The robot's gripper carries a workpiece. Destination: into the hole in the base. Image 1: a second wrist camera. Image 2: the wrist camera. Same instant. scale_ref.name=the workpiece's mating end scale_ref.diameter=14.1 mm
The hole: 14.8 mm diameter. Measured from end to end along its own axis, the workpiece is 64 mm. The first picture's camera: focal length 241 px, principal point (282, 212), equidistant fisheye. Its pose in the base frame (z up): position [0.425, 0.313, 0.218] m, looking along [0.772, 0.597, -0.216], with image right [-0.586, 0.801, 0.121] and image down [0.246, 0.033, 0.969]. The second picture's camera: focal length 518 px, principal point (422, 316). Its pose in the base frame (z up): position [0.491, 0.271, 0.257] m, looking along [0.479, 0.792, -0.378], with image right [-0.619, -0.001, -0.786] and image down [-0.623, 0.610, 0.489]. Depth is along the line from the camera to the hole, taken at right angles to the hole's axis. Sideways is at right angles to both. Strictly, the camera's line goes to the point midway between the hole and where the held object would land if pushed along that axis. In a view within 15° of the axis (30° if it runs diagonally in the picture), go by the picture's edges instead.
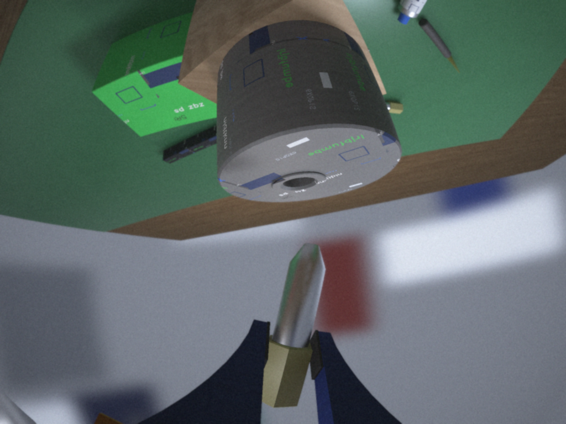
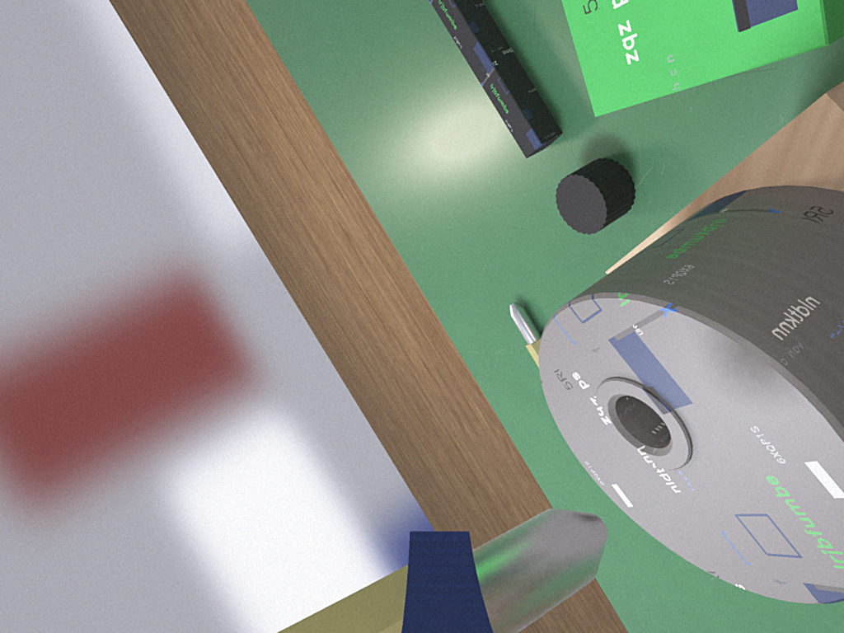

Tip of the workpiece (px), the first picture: (311, 244)
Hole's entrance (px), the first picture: (299, 184)
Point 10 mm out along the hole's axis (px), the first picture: (302, 205)
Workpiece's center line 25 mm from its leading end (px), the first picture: (298, 308)
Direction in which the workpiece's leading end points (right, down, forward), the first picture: [0.22, -0.94, 0.28]
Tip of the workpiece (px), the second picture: (595, 527)
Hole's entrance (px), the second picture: (638, 425)
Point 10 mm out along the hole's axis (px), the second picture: (611, 449)
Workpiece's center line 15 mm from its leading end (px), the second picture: (542, 560)
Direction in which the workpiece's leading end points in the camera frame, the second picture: [0.83, -0.18, 0.53]
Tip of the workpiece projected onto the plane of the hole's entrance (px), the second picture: (682, 442)
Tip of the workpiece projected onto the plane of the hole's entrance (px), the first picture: (301, 175)
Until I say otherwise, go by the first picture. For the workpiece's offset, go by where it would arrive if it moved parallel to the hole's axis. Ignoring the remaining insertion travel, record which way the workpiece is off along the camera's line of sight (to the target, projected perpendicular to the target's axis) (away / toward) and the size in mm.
Toward, 11.1 mm
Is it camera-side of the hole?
Yes.
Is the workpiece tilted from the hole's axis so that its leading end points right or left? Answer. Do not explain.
Right
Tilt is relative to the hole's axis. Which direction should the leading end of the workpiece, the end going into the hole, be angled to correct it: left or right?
left
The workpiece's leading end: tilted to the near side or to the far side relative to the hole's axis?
Far side
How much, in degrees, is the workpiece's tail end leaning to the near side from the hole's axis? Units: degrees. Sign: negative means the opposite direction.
6.5
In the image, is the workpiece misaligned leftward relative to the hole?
No
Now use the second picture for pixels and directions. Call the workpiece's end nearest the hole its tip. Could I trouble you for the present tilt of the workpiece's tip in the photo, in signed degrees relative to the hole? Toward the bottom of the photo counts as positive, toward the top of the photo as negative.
+9.3°
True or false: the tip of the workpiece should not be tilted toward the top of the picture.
False
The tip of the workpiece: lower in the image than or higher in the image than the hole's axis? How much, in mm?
8.8 mm lower
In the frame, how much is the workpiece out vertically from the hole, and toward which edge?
8.8 mm, toward the bottom edge
